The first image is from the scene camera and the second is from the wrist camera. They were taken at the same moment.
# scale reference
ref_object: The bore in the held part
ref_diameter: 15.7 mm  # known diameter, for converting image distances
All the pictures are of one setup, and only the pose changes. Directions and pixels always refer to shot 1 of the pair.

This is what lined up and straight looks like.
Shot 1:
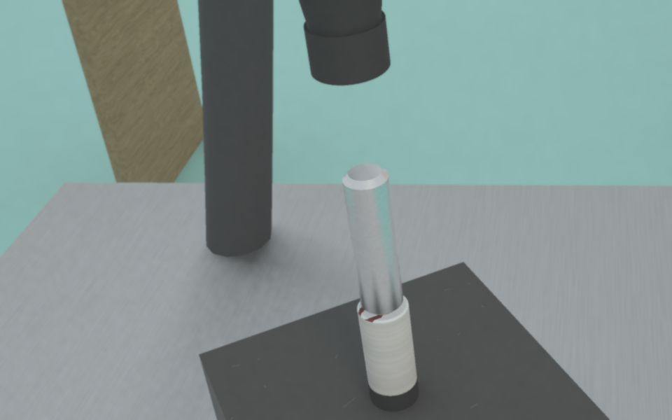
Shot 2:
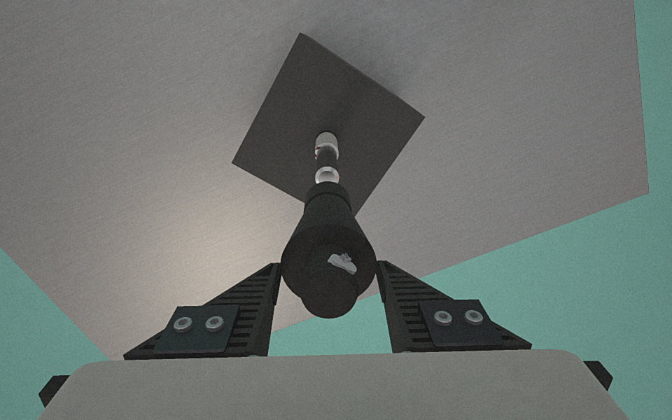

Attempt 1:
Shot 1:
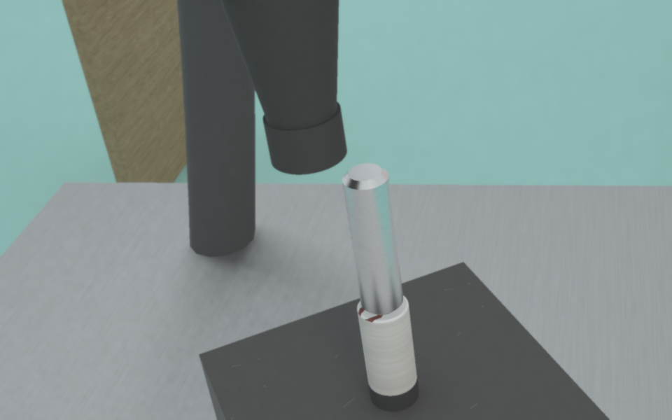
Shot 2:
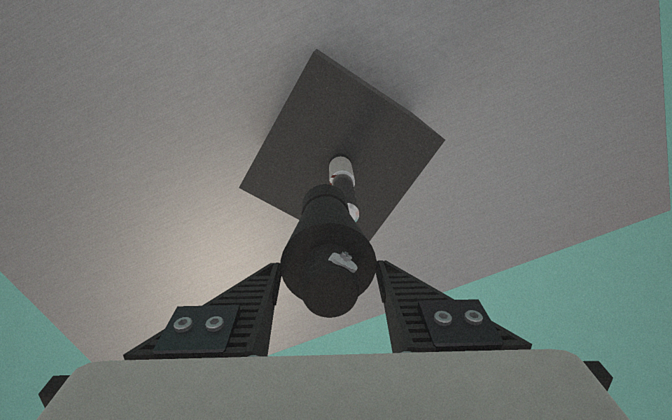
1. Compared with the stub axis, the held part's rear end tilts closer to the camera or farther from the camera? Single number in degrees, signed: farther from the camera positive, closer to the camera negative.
2
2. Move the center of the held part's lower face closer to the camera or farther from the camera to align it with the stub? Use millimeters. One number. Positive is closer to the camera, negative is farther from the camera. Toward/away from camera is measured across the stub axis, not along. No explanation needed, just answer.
-1.7
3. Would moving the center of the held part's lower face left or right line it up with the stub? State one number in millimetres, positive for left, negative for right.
-16.1
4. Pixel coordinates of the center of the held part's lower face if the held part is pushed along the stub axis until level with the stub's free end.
(313, 182)

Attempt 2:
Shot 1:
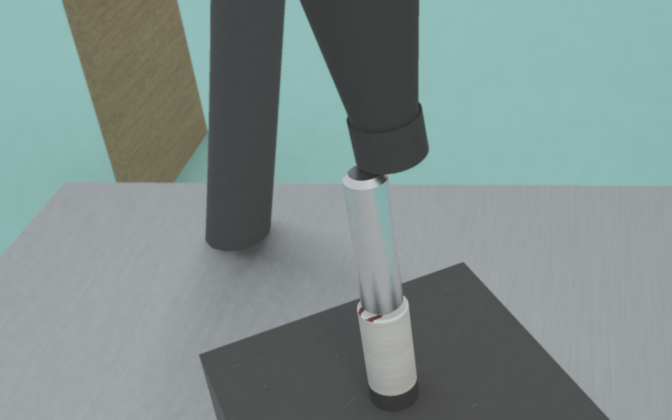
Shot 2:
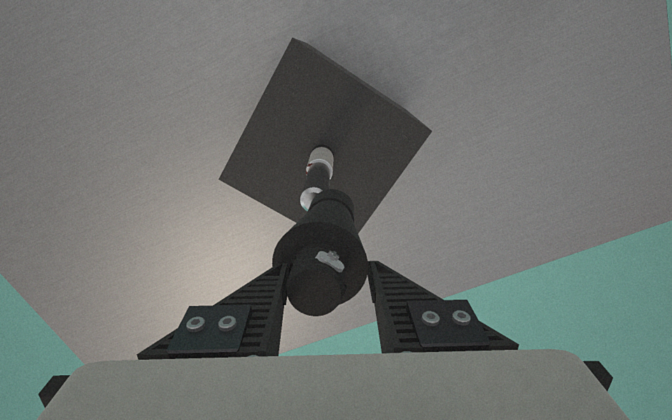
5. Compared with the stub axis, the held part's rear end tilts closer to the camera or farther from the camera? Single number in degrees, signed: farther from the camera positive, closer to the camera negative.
-1
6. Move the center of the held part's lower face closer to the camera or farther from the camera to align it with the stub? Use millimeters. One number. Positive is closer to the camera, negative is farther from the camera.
5.1
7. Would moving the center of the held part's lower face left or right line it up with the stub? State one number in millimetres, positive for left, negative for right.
9.1
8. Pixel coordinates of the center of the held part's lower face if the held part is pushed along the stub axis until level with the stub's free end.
(392, 160)

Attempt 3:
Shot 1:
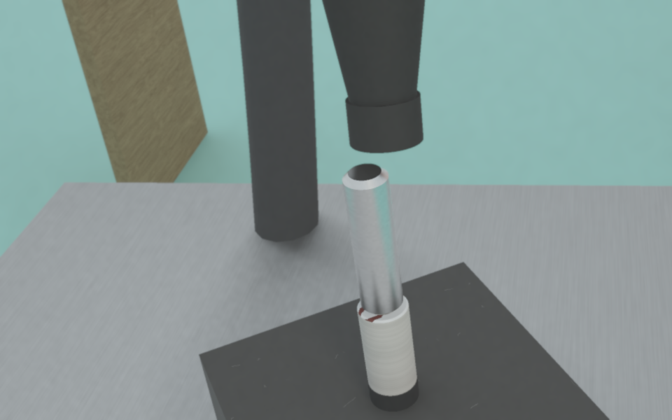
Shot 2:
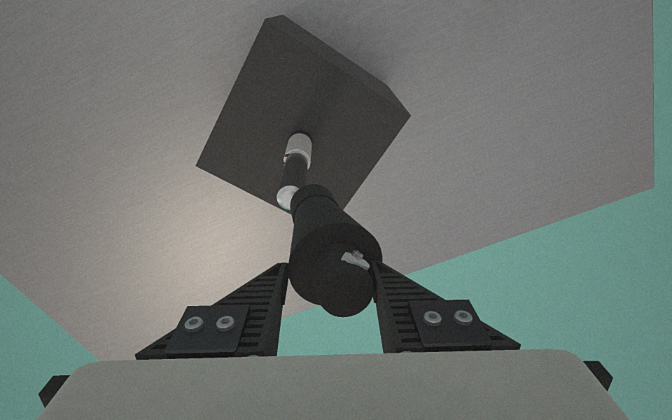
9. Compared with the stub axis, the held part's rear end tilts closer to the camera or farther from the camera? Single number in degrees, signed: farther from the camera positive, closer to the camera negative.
11
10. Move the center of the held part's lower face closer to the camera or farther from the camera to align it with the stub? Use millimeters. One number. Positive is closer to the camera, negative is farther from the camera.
8.7
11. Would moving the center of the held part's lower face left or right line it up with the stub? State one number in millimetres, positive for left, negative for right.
8.0
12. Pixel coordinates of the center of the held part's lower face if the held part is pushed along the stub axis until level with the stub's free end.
(388, 155)
